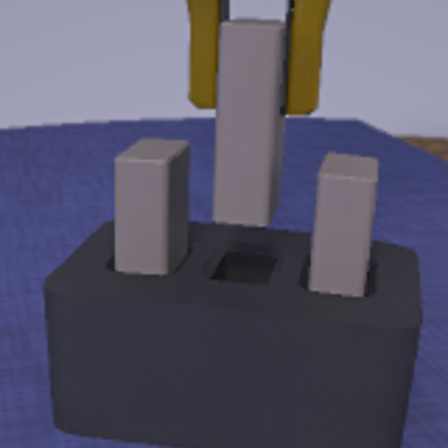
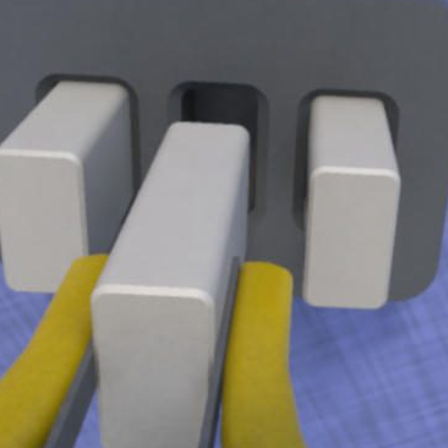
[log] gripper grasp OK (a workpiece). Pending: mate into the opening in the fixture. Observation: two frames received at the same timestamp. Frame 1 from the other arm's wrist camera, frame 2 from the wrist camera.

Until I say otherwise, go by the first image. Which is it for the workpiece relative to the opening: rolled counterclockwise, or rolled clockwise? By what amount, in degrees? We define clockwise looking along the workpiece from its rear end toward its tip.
0°

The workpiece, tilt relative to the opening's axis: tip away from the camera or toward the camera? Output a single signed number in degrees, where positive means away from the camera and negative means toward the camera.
0

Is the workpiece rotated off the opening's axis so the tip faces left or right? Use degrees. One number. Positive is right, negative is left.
0
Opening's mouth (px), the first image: [244, 261]
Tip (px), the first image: [247, 212]
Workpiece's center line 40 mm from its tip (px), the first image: [257, 32]
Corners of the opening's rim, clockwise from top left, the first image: [226, 243], [279, 248], [266, 282], [206, 276]
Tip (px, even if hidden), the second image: [208, 190]
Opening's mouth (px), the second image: [217, 159]
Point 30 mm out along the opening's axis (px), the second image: [190, 255]
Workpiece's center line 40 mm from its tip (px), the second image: [158, 366]
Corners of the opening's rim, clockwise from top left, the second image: [178, 91], [257, 96], [253, 221], [180, 217]
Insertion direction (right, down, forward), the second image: [0.00, -0.40, 0.92]
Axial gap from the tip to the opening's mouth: 11.7 mm
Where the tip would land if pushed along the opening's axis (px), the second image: [217, 157]
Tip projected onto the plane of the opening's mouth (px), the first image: [244, 261]

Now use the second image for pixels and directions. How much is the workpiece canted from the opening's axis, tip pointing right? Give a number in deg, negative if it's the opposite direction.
0

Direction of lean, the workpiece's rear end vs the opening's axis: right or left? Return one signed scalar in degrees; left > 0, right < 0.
0
